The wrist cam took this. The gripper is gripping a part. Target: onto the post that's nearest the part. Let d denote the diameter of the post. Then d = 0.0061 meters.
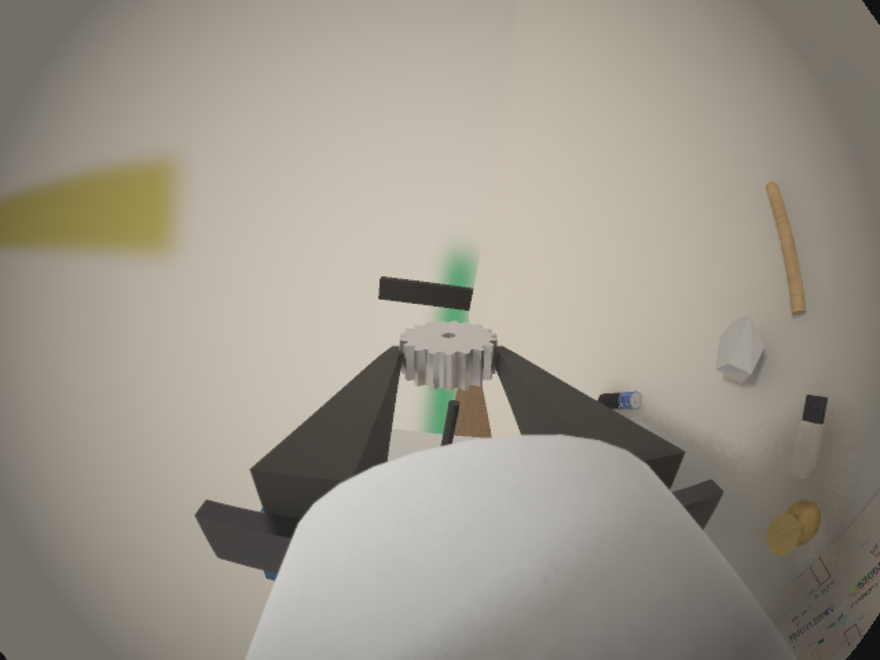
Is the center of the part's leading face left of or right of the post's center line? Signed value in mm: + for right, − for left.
-6
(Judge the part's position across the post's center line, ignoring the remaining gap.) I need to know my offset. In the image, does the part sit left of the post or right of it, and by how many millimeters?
Left of it, 6 mm
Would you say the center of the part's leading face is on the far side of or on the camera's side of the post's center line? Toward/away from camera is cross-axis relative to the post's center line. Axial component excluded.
camera's side
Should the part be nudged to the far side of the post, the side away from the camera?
Yes
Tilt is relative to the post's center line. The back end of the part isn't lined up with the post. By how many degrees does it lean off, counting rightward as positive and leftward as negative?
-8°
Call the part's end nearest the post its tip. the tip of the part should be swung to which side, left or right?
left
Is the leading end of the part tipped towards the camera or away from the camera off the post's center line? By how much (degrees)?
away, 5 degrees
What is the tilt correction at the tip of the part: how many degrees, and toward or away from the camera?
5° toward the camera
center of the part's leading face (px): (448, 368)
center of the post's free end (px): (454, 402)
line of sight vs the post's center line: 64 degrees
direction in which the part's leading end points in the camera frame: [0.02, 0.96, 0.30]
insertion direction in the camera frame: [-0.13, 0.97, 0.23]
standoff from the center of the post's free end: 20 mm
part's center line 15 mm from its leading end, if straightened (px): (453, 338)
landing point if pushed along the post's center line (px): (442, 405)
